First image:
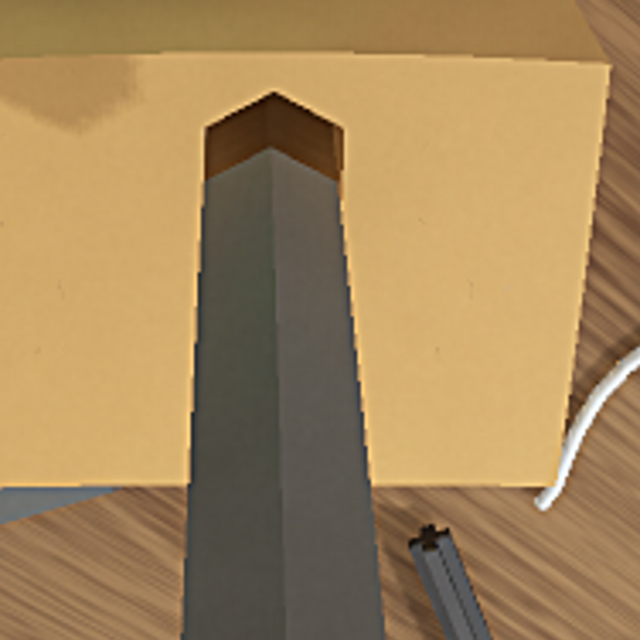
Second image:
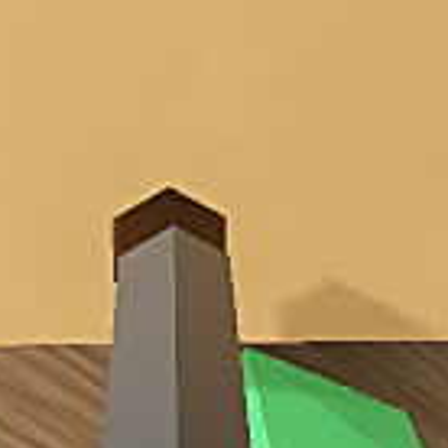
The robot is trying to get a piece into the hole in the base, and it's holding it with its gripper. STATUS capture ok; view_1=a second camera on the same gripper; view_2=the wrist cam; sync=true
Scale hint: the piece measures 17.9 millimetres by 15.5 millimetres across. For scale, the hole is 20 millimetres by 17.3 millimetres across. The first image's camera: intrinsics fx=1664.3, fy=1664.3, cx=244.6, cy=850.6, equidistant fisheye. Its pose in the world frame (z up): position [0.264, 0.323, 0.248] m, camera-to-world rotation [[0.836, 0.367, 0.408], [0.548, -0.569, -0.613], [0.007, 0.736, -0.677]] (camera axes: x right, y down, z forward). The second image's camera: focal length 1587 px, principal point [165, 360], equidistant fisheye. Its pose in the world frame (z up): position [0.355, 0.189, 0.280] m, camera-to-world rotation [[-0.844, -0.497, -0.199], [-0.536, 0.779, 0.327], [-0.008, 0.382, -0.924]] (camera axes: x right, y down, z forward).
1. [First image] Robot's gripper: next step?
Shift the piece 0.7 mm to the right. Then push it straight in.

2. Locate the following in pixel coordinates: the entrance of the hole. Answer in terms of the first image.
[273, 164]

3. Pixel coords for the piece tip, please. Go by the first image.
[270, 216]

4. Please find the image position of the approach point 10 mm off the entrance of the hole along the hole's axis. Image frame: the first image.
[275, 197]

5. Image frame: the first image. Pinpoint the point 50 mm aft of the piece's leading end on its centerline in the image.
[276, 451]

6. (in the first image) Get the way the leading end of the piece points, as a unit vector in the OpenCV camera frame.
[0.00, -0.74, 0.68]

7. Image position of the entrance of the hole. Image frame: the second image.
[170, 249]

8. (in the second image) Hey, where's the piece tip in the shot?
[174, 286]

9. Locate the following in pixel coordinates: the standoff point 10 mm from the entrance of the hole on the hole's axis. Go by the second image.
[169, 271]

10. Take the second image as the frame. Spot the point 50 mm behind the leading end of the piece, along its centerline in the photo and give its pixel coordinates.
[176, 436]

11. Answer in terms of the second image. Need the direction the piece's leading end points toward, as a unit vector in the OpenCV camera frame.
[0.00, -0.38, 0.93]

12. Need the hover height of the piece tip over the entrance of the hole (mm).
15.8 mm

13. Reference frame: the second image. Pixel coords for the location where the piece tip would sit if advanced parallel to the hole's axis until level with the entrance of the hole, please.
[175, 250]

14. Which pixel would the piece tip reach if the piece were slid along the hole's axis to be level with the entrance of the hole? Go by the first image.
[267, 163]
